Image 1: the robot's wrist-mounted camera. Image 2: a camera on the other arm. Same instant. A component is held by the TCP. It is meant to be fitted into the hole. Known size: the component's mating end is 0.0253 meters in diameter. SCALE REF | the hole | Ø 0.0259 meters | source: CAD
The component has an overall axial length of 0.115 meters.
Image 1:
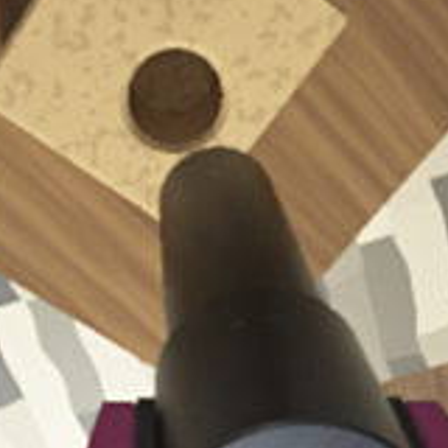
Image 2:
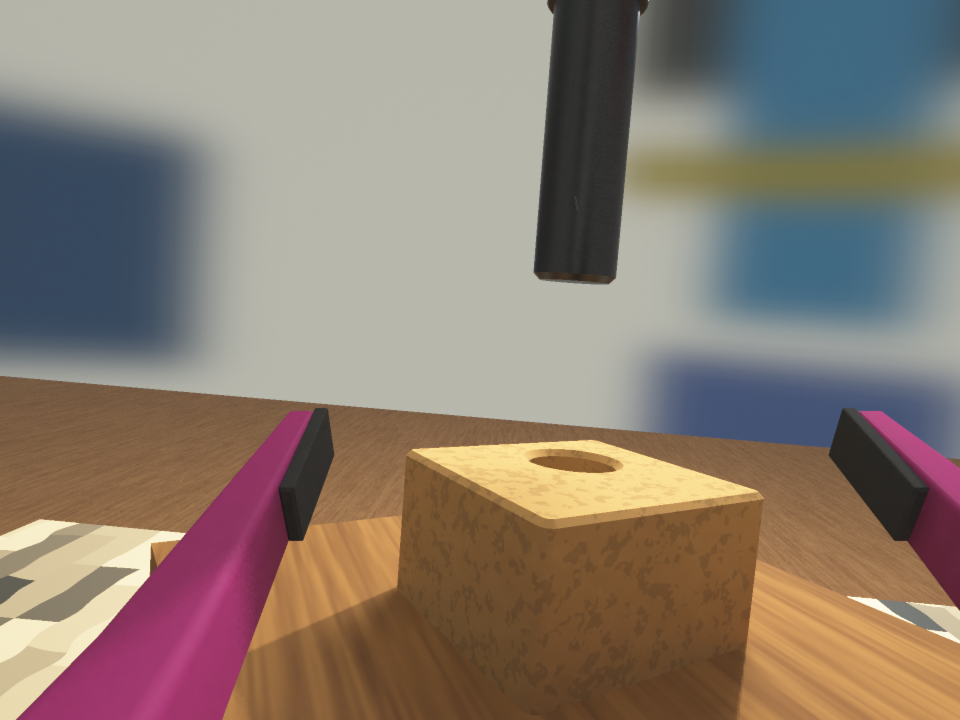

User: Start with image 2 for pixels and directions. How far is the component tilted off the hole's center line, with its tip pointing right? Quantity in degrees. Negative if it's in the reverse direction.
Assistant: +0.3
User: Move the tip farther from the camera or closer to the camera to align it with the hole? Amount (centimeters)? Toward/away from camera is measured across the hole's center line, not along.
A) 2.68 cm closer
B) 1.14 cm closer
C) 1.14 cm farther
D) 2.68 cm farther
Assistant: B
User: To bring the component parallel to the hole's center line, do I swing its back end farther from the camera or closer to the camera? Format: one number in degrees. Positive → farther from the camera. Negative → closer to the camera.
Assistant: +1.0
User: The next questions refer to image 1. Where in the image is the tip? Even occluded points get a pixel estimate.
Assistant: (215, 200)
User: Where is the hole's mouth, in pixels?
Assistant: (175, 99)
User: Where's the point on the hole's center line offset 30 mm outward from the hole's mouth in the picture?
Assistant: (179, 128)
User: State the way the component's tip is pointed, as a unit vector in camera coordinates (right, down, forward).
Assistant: [0.00, -0.45, 0.89]
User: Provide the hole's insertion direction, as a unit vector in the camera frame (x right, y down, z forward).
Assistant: [0.00, -0.46, 0.89]
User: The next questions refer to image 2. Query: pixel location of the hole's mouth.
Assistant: (572, 459)
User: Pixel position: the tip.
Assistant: (573, 281)
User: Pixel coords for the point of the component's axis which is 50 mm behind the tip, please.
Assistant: (587, 114)
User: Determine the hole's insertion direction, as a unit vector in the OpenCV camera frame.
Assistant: [-0.08, 0.99, 0.08]
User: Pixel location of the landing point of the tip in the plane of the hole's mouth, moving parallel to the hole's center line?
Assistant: (558, 450)
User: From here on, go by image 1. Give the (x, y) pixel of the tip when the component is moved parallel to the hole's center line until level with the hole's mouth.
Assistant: (201, 135)
